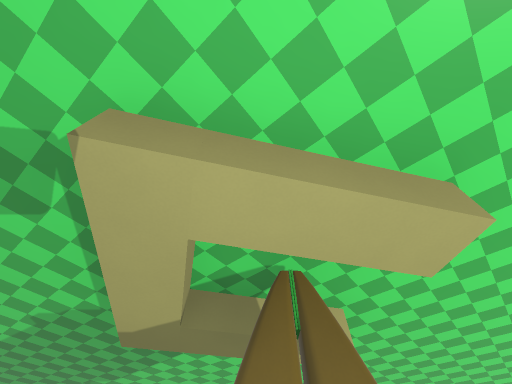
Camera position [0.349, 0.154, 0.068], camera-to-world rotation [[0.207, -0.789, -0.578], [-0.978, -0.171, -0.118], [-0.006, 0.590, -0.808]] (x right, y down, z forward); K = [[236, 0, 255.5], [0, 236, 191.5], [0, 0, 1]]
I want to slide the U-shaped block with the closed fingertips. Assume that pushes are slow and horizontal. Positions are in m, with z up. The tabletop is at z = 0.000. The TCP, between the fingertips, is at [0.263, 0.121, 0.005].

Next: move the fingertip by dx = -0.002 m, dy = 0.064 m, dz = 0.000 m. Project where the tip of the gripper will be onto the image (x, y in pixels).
[140, 257]

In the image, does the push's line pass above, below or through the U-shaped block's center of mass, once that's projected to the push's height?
Through it

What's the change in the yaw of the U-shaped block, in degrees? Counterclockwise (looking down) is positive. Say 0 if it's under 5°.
0

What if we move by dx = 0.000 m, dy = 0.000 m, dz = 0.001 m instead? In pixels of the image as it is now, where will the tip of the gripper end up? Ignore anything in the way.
[289, 278]

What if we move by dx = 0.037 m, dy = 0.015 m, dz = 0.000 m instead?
[280, 206]
